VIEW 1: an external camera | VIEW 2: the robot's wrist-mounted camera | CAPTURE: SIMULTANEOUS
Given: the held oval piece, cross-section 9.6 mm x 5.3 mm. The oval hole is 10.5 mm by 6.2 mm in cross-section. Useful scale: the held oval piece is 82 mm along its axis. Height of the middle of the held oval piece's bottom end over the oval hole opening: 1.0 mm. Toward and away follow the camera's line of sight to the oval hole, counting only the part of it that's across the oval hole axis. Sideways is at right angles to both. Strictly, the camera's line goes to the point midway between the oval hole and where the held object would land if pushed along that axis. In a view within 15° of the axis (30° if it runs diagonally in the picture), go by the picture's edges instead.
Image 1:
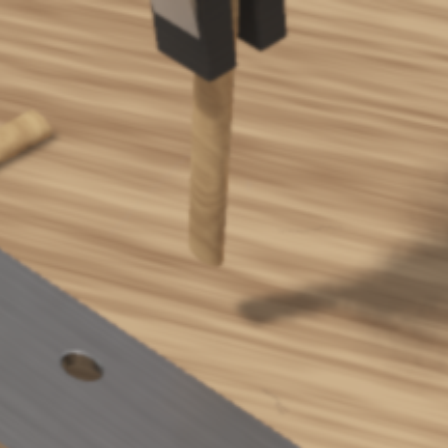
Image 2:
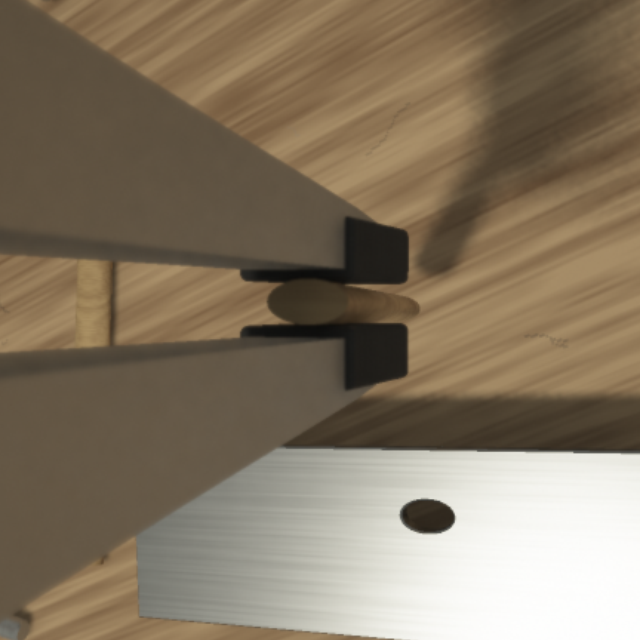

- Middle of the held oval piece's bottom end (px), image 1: (205, 252)
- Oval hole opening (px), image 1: (81, 365)
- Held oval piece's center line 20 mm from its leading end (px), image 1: (208, 183)
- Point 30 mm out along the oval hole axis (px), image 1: (55, 249)
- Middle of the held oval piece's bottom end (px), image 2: (395, 308)
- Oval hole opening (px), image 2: (427, 516)
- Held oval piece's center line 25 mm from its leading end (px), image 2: (377, 307)
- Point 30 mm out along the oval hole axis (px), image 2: (378, 552)
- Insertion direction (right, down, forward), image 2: [0.37, -0.02, 0.93]
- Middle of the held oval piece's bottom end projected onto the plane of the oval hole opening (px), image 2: (397, 308)
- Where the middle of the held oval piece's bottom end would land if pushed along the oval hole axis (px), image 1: (206, 255)
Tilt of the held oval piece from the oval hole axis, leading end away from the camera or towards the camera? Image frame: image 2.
Away
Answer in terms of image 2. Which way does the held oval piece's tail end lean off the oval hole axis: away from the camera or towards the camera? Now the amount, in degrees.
10.0° towards
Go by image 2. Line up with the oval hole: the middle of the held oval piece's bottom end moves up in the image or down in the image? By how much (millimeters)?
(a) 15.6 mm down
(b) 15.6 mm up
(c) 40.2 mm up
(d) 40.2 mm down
d
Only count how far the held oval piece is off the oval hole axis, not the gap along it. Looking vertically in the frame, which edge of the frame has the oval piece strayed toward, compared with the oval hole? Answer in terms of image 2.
The top edge
